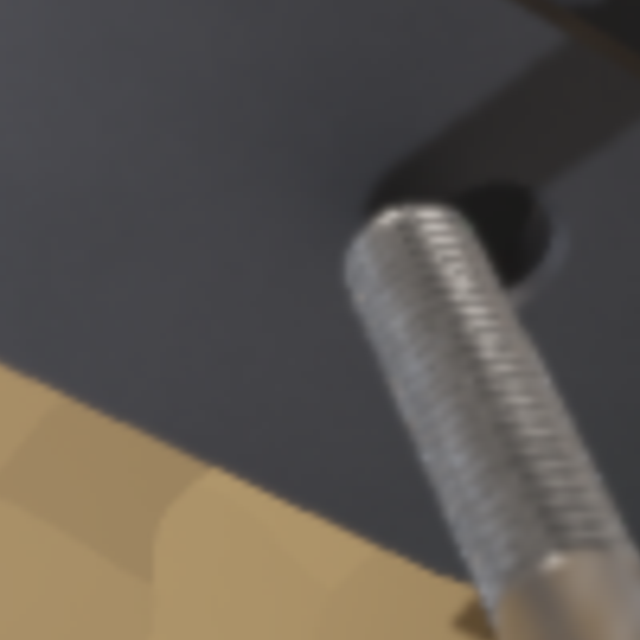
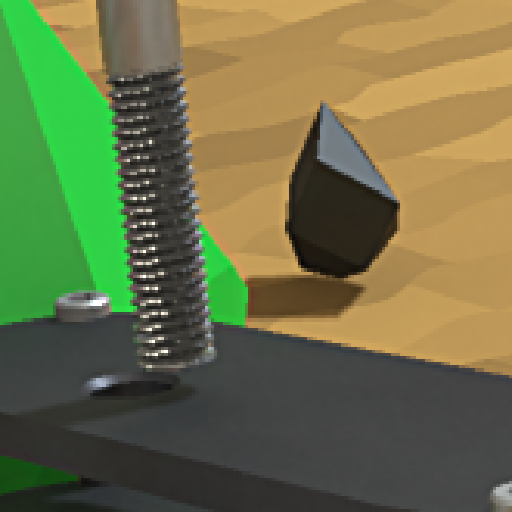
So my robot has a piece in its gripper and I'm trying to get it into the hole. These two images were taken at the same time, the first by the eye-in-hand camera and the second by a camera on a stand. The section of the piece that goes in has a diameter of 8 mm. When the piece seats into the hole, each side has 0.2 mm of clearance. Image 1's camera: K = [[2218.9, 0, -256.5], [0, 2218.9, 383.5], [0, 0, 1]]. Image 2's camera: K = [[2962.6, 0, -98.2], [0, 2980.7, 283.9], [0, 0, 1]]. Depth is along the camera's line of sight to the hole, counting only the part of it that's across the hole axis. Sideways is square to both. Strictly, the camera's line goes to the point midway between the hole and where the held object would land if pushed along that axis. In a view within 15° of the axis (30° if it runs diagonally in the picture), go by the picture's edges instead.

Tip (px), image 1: (408, 255)
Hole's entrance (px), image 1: (485, 252)
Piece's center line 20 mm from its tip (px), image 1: (514, 480)
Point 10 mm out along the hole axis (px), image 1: (535, 352)
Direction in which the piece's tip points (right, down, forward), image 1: [-0.05, -0.63, 0.77]
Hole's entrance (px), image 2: (130, 384)
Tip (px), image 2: (176, 362)
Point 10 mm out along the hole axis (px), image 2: (120, 287)
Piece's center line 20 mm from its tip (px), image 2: (154, 162)
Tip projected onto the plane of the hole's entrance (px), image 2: (179, 389)
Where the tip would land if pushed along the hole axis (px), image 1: (397, 229)
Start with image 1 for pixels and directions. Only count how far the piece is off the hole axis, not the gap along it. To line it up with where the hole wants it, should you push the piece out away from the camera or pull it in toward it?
Push out
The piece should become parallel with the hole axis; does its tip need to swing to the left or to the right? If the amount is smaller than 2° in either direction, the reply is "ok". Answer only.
ok
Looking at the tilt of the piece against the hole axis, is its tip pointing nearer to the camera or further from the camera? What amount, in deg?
2° nearer
